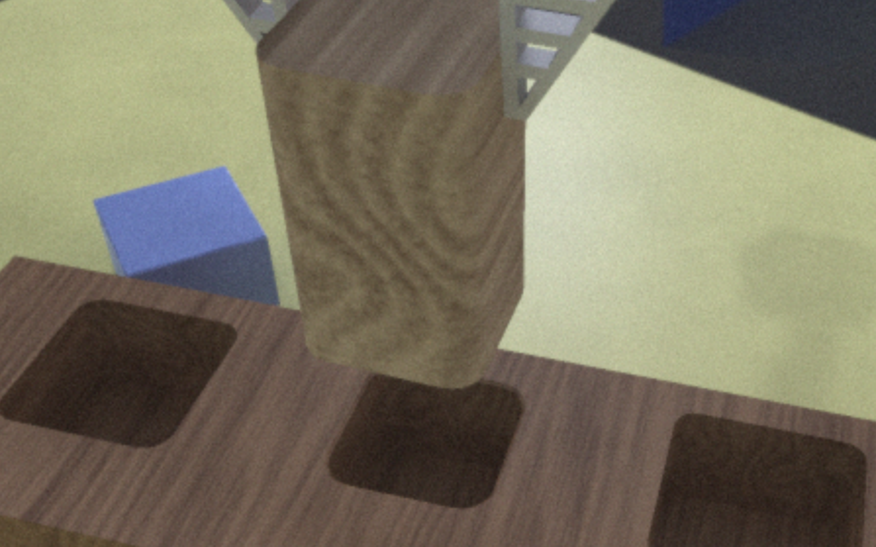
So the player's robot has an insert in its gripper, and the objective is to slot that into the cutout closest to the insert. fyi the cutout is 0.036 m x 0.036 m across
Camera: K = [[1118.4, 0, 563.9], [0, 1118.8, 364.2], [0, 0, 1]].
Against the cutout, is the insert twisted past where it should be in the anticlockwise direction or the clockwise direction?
clockwise
